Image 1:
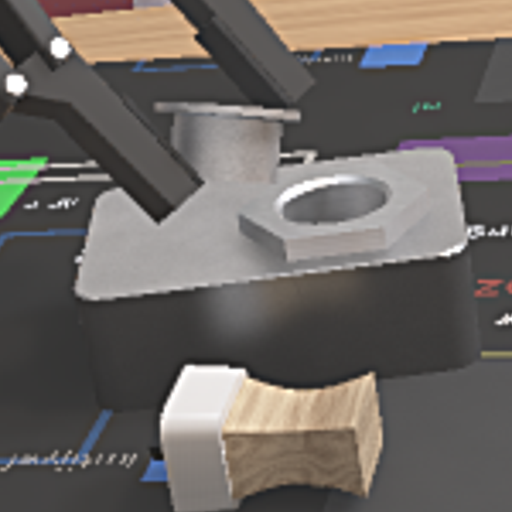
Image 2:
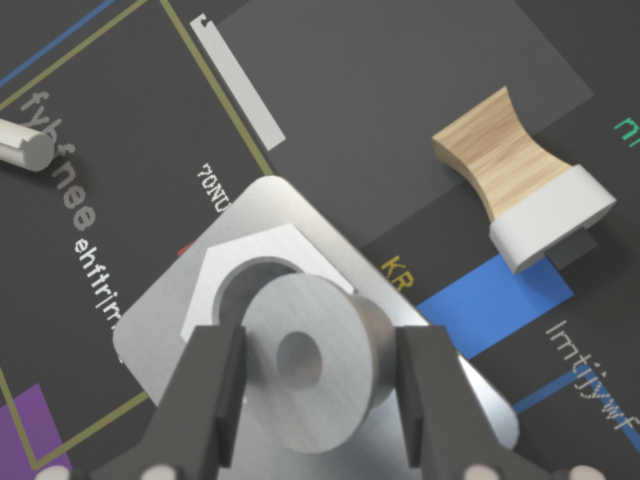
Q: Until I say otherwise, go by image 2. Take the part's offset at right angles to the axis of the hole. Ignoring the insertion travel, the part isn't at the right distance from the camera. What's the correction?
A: Move it farther from the camera.
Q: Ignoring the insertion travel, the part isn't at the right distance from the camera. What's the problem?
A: It's too close to the camera.
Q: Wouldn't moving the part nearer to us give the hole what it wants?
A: No
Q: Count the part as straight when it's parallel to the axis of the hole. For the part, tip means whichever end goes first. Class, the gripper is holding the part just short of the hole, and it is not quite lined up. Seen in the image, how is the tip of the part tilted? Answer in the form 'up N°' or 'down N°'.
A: up 10°
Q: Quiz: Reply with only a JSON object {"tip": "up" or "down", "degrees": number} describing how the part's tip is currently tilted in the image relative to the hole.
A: {"tip": "up", "degrees": 10}
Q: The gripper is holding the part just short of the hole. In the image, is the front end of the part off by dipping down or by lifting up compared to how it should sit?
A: up
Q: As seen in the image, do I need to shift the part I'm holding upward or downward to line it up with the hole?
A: upward
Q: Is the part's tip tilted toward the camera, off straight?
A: Yes.
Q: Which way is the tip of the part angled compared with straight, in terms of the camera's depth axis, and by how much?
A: Toward the camera, 23°
